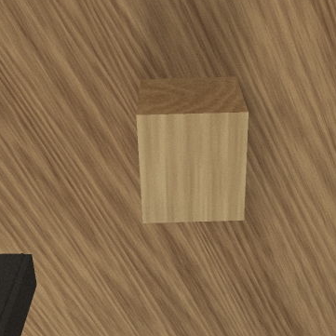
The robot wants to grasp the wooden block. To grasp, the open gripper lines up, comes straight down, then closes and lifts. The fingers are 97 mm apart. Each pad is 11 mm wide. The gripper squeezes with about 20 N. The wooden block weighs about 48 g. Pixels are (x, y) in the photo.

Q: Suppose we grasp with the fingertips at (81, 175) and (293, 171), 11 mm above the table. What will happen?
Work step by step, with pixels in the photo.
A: Way in: clear.
The fingers overlap it by 28 mm from their tips.
Width at the pads: 41 mm
Once gripped, the pads press on it head-on.
Weight: about 48 g
Center of mass: (191, 147), 18 mm horizontally from the middle of where it's gripped
The pads can hold that.
Answer: It's held firmly, and lifts cleanly.
